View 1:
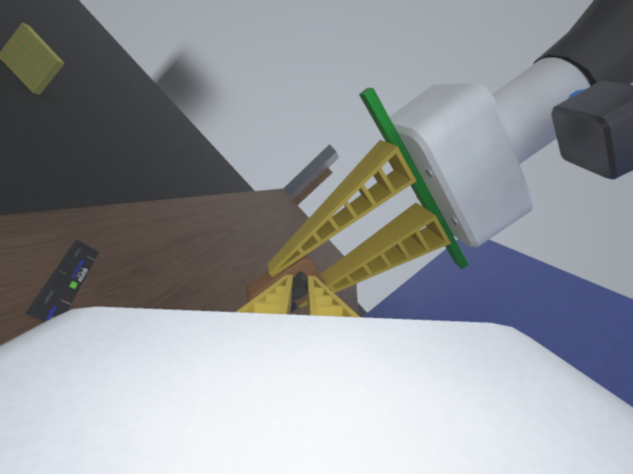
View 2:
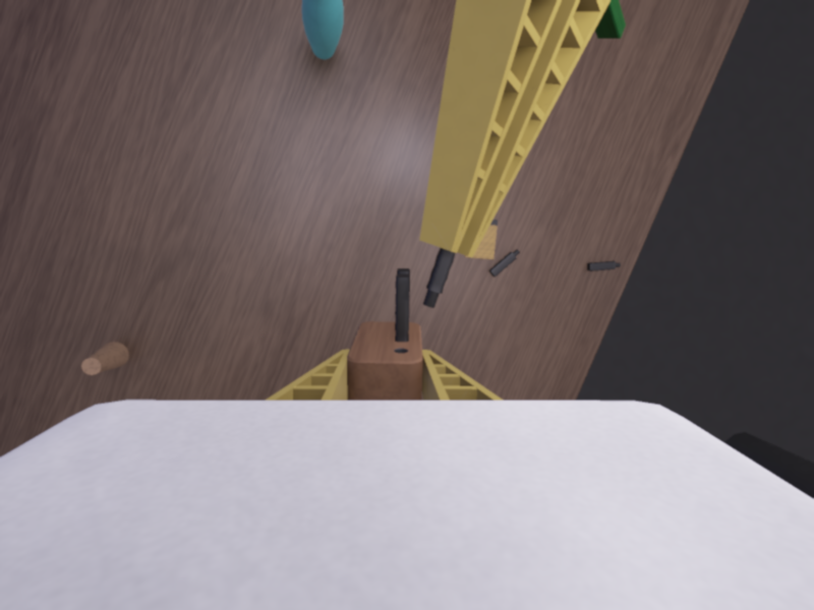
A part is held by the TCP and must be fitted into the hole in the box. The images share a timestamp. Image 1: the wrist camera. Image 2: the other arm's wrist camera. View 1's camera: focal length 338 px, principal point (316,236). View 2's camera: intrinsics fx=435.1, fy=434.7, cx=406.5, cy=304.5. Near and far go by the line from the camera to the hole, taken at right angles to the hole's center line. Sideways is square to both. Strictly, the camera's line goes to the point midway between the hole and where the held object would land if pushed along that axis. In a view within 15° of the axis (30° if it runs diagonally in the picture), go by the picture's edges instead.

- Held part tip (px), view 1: (300,275)
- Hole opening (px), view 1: (300,275)
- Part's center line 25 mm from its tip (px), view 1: (299,290)
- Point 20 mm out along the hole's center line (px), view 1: (308,292)
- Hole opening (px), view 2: (401,350)
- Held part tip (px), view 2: (428,305)
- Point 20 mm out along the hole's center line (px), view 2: (402,293)
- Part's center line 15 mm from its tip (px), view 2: (443,262)
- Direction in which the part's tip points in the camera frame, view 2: [-0.31, 0.93, 0.17]
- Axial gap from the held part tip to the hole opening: 16.3 mm
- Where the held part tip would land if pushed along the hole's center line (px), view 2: (427,353)
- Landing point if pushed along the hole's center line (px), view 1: (294,263)

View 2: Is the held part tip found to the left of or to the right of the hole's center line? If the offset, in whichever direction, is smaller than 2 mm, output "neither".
Right

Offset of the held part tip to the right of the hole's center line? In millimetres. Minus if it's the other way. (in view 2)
8.8

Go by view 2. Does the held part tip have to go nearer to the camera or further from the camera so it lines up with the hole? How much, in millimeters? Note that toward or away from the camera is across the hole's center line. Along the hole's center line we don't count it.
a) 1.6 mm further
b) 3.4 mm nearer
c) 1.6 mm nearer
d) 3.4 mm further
a

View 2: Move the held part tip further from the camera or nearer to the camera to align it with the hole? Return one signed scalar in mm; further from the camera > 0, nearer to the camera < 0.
1.6

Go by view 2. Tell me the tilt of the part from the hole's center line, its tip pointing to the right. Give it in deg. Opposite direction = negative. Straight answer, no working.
-17

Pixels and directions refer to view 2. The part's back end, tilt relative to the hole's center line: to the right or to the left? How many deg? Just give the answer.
Right, 17 degrees

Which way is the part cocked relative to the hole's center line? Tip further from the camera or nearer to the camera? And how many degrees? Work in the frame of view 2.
Nearer, 4 degrees
